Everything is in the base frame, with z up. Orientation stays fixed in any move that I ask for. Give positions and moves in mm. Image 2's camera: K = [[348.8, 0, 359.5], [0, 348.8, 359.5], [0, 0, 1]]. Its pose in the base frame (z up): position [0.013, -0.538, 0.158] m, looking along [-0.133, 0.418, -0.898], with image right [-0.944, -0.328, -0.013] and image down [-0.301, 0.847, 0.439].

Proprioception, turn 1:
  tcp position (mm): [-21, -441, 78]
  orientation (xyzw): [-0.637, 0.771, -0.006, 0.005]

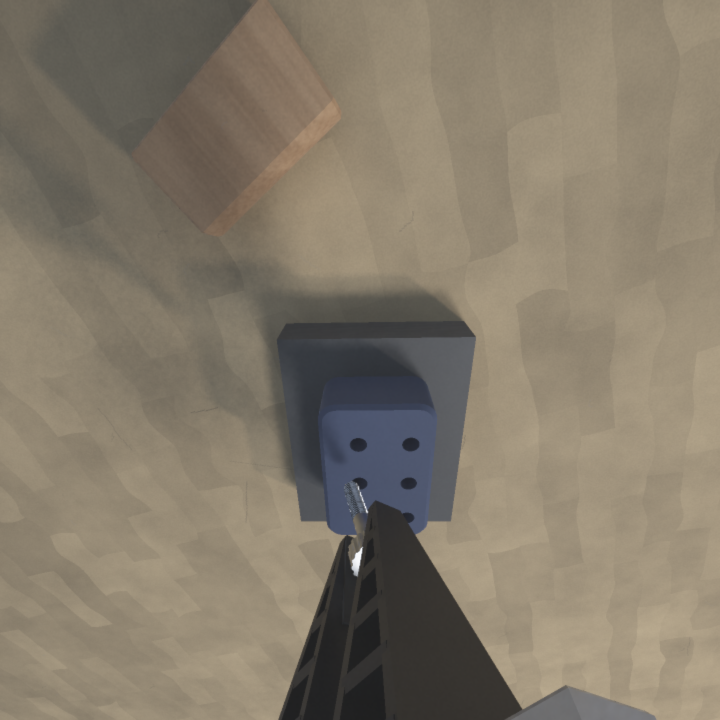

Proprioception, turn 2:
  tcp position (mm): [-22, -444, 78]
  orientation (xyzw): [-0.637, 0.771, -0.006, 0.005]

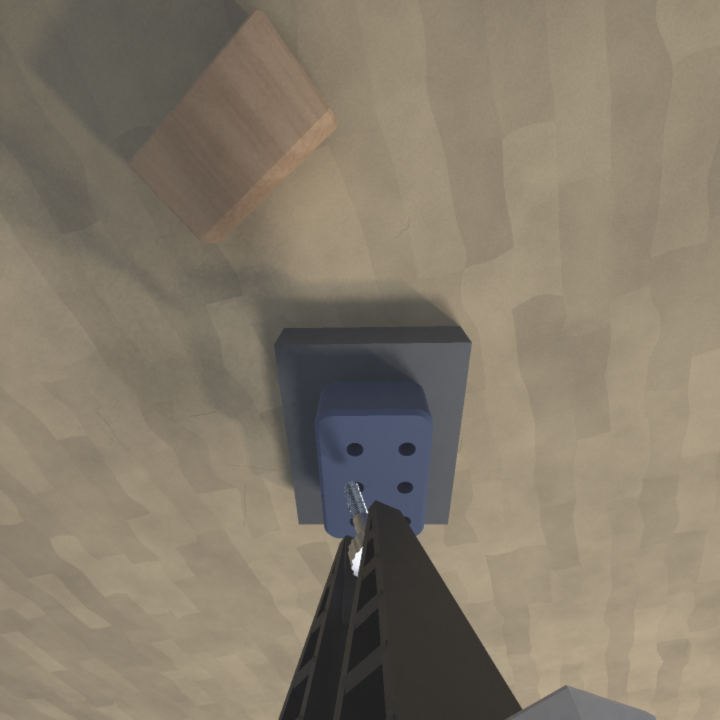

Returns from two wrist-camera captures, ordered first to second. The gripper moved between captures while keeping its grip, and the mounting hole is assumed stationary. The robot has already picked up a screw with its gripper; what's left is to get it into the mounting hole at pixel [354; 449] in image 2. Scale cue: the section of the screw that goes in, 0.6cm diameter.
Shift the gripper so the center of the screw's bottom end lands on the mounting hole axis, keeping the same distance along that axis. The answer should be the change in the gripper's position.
[2, -12, 0]

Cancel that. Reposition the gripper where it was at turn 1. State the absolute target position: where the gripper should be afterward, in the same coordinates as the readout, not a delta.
[-21, -441, 78]

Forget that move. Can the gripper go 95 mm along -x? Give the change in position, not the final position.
[-95, 0, 0]
